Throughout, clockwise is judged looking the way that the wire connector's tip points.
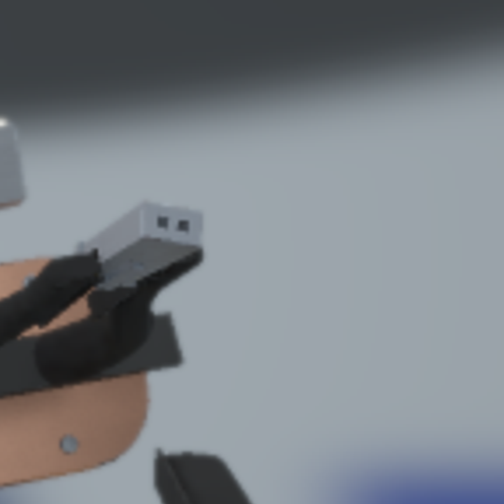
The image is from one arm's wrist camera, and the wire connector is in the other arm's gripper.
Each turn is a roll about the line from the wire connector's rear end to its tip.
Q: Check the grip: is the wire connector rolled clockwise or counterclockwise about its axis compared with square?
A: counterclockwise
